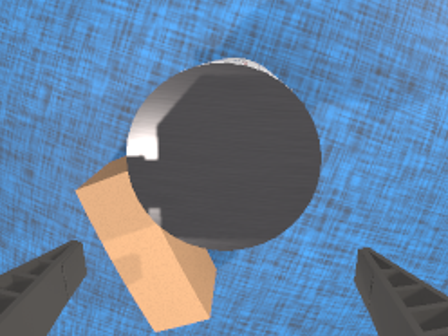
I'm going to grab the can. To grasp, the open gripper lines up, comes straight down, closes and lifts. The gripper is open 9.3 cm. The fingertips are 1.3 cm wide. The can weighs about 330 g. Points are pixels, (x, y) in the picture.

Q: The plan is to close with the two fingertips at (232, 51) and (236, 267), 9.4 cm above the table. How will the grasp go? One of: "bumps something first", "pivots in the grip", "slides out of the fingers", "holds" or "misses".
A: holds
